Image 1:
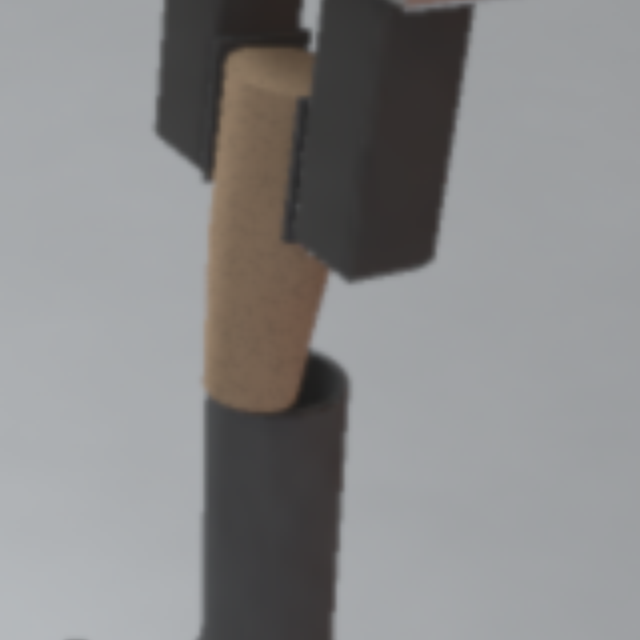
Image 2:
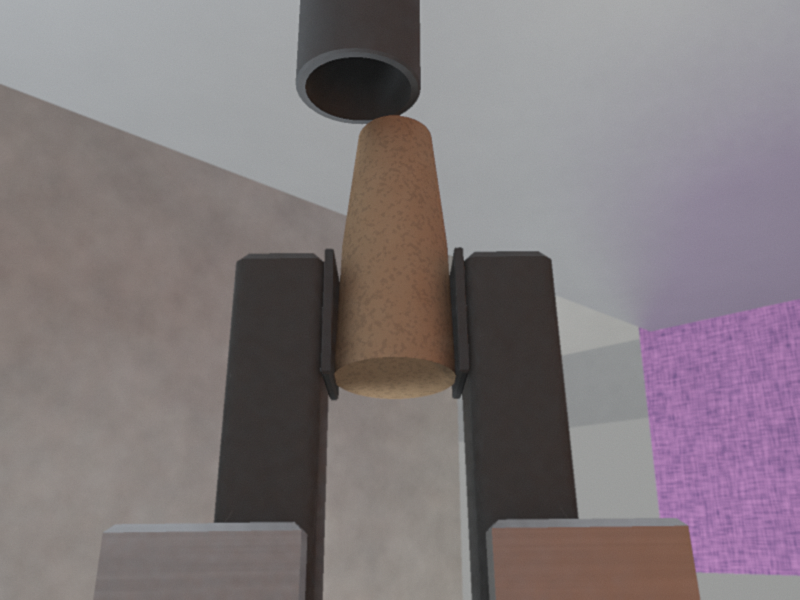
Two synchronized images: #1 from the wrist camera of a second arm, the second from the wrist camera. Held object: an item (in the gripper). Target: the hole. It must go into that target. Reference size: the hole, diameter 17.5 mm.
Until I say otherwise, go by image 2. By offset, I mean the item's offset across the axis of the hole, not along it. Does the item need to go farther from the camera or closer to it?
Closer to the camera, by 9 mm.
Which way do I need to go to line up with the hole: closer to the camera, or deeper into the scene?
Closer to the camera.
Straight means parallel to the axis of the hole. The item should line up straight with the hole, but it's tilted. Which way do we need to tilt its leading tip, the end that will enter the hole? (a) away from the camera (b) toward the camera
b
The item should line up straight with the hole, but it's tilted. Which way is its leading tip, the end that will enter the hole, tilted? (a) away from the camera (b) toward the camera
a
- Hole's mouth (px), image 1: [277, 377]
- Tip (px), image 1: [249, 389]
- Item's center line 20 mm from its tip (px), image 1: [270, 253]
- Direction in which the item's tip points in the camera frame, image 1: [-0.18, 0.79, 0.58]
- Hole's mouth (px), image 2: [358, 91]
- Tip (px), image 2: [395, 140]
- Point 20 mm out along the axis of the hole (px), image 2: [356, 200]
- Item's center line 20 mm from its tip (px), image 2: [394, 238]
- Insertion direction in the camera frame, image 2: [0.00, -0.95, 0.32]
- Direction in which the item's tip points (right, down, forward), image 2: [0.00, -0.90, 0.44]
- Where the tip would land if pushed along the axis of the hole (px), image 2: [395, 121]
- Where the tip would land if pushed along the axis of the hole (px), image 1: [248, 413]
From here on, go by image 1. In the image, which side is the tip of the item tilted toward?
Left
